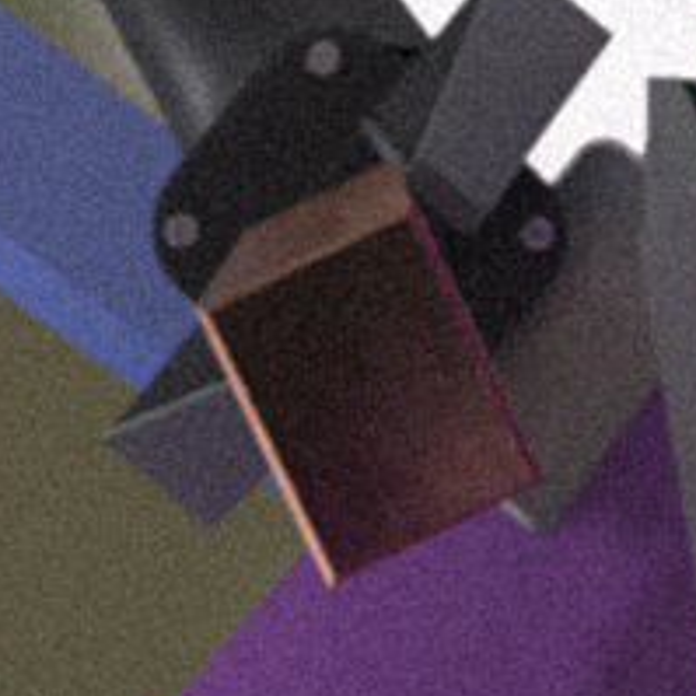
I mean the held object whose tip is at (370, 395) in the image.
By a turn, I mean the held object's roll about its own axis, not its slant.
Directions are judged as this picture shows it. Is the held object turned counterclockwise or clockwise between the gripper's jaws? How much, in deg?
clockwise, 25°
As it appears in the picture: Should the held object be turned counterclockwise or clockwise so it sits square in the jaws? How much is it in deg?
counterclockwise, 25°
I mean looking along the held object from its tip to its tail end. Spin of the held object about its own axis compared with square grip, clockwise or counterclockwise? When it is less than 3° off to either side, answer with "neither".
clockwise
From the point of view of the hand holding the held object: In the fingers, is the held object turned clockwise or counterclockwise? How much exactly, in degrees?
counterclockwise, 25°
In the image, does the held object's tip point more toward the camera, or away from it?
toward
